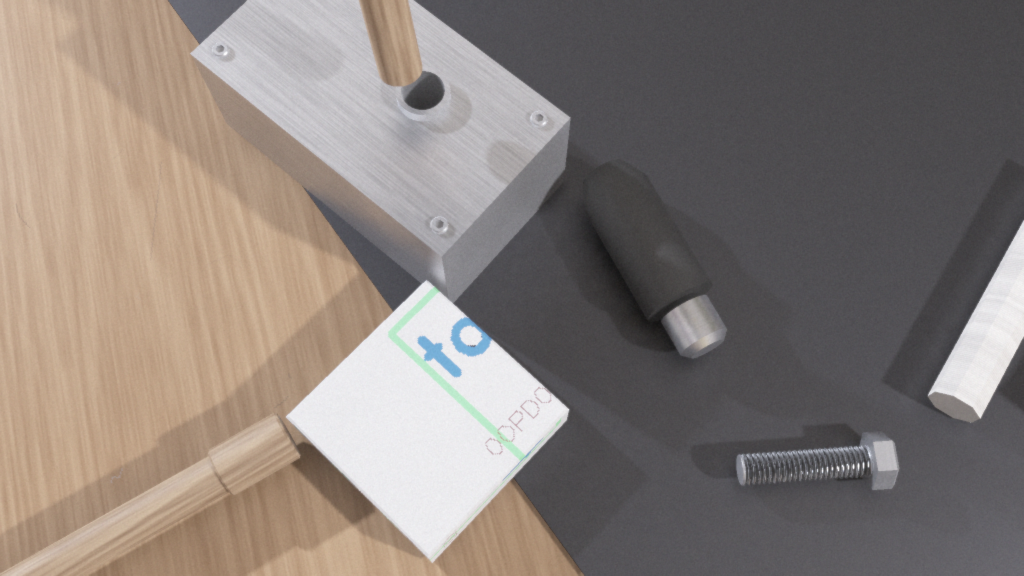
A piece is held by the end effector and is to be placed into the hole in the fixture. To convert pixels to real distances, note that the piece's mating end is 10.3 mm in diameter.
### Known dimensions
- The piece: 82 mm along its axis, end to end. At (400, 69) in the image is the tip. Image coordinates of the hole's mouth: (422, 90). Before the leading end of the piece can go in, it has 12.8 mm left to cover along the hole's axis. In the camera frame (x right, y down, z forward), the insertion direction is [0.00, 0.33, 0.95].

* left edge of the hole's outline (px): (401, 93)
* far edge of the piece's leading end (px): (398, 52)
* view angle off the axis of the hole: 30°
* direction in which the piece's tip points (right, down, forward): [0.08, 0.49, 0.87]
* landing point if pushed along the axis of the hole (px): (405, 96)
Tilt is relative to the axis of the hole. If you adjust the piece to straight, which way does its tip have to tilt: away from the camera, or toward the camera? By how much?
Away from the camera, 11 degrees
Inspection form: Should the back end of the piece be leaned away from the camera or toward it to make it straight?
The back end should be leaned 11° toward the camera.
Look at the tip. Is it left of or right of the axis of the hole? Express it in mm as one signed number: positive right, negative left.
-4.4
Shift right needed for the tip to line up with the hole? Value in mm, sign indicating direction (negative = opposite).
4.4
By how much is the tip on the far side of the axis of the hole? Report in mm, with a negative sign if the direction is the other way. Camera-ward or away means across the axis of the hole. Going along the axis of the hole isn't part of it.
-0.9
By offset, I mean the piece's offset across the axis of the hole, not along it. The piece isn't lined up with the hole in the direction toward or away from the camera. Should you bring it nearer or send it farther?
Farther
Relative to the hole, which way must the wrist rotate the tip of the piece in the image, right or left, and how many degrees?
Left, 2 degrees
